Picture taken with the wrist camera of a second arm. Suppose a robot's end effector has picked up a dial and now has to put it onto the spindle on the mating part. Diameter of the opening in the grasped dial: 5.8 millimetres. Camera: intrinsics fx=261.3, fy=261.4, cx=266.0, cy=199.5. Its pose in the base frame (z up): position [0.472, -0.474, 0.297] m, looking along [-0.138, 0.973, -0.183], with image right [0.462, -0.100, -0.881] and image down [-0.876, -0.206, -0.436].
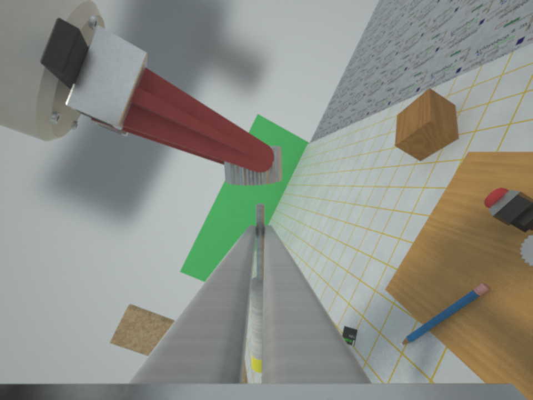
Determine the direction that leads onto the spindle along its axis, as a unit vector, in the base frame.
[-0.89, 0.00, -0.46]
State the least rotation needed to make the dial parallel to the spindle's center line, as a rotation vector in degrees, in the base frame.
[-1, 2, 2]
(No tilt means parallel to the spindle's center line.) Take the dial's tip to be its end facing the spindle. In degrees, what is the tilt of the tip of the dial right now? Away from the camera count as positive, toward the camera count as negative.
+3°
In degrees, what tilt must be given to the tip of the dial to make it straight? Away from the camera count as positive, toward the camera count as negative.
-3°
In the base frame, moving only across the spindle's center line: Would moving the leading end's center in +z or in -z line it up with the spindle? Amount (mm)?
-z, 3.5 mm
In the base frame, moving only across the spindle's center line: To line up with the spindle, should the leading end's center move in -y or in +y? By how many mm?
Can't tell exactly from this view: probably between 5.0 mm -y and 7.0 mm +y. I'd look again from closer, or from another side.
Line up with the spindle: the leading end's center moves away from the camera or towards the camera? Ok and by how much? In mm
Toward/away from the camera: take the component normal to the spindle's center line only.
Unclear from this view: probably between 6.0 mm towards and 6.0 mm away. I'd look again from closer, or from another side.
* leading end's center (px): [253, 180]
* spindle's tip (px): [260, 204]
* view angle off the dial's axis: 80 deg
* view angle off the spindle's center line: 77 deg
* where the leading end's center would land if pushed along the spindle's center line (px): [254, 204]
